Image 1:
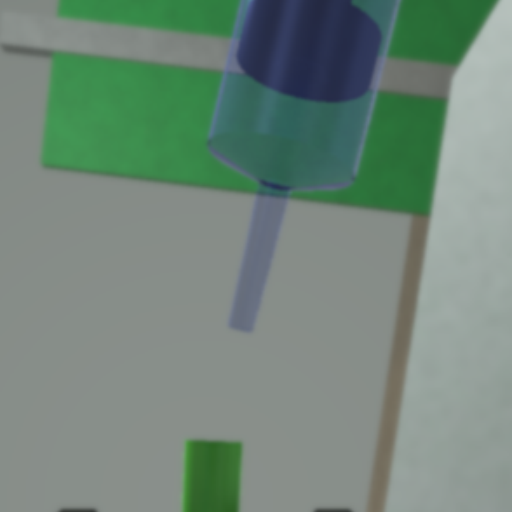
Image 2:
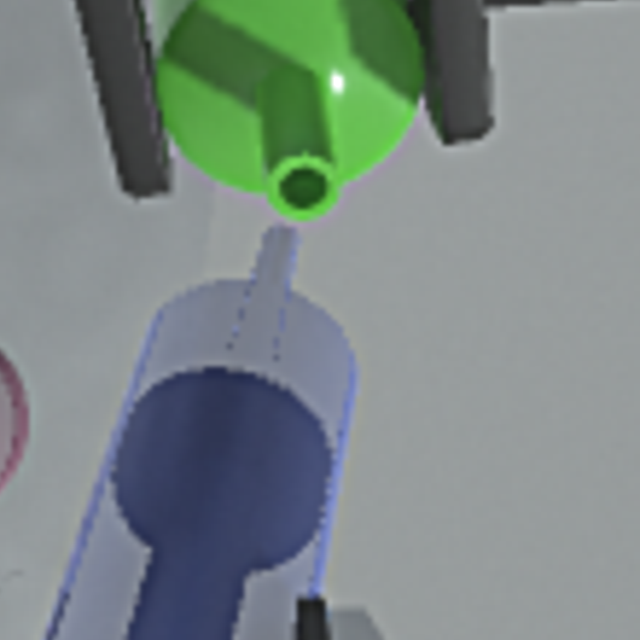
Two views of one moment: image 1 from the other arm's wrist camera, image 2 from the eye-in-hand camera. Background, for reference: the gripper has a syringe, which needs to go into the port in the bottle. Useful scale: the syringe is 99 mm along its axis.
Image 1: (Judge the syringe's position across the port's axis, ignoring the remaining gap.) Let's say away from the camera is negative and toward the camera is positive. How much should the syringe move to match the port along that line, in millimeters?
-4.0 mm
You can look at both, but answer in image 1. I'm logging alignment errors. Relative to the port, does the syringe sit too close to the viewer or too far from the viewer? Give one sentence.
It sits too close to the viewer.
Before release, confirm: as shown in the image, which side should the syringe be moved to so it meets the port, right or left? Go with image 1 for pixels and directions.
Left
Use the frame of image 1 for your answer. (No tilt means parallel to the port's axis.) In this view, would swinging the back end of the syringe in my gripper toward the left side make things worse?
No
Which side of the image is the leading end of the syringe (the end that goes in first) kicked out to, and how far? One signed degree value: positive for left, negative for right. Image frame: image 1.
11°
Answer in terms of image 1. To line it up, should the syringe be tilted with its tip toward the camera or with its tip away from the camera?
Tilt it 2° with its tip toward the camera.
